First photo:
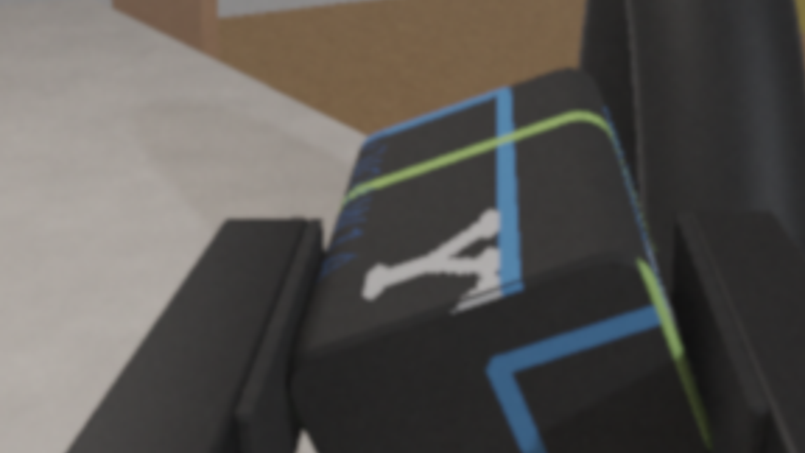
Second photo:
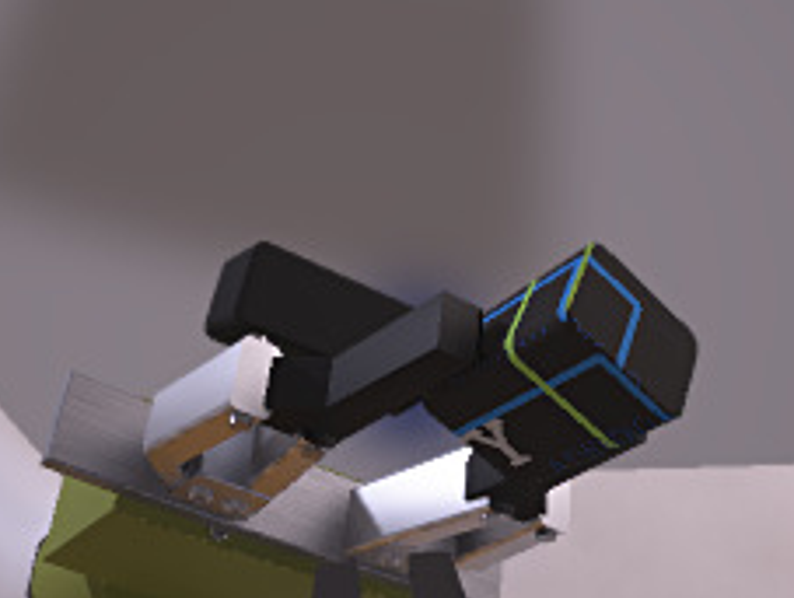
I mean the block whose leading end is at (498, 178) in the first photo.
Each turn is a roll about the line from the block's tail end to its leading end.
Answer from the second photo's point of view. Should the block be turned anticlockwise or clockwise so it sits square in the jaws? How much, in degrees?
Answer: Anticlockwise, 20°
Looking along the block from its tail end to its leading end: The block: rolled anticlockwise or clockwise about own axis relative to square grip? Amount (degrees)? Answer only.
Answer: Anticlockwise, 20°
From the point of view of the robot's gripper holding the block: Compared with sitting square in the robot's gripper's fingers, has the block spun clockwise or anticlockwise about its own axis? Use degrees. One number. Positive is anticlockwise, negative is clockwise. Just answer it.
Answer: +20
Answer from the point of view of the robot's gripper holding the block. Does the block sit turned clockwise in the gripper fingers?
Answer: No
